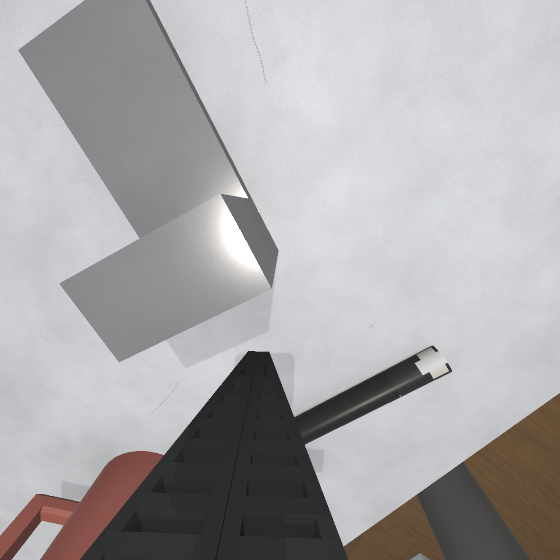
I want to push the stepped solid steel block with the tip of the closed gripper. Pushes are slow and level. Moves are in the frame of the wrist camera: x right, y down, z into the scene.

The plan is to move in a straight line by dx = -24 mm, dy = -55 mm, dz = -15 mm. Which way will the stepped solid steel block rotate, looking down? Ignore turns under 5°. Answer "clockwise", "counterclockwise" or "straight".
counterclockwise

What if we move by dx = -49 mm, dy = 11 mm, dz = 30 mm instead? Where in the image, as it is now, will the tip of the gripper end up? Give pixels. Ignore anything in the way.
(167, 371)

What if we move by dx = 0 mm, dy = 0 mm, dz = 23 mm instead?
(262, 352)

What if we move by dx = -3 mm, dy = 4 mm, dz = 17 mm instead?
(256, 364)

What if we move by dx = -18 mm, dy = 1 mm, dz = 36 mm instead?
(230, 348)

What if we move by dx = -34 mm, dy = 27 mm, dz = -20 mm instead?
(149, 473)

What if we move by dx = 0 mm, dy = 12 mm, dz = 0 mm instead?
(259, 399)
